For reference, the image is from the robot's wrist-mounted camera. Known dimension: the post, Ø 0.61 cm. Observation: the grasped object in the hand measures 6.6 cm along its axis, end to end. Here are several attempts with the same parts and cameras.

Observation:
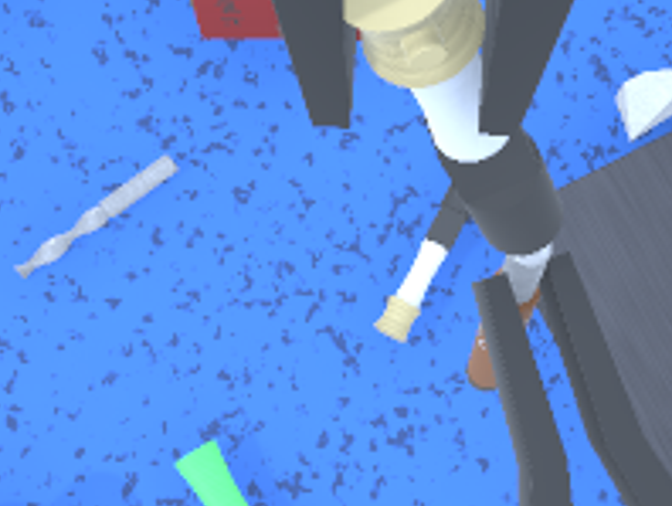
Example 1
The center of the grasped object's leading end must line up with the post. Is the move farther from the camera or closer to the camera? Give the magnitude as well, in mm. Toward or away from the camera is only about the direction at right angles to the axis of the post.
Farther, 1 mm
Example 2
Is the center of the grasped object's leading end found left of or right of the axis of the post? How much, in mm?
Left, 3 mm
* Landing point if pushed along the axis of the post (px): (512, 245)

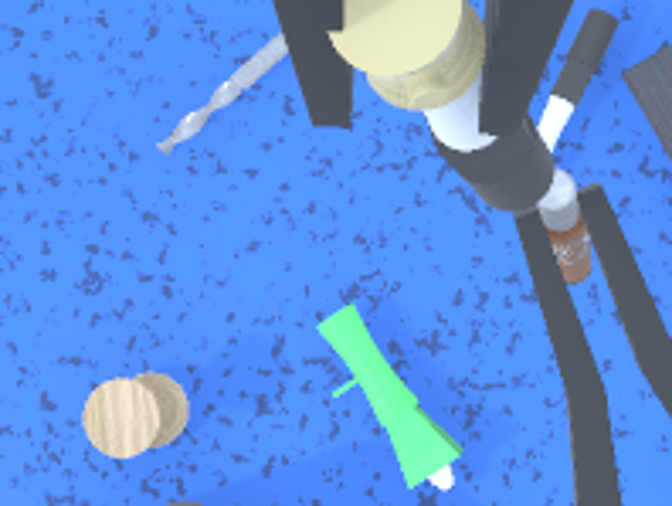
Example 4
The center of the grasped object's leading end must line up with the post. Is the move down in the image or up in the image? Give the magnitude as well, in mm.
0 mm
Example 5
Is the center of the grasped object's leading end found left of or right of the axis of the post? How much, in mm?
Left, 5 mm
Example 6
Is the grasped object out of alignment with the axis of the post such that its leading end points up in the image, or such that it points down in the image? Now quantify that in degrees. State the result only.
Down, 1°
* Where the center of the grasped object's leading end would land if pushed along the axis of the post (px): (519, 187)
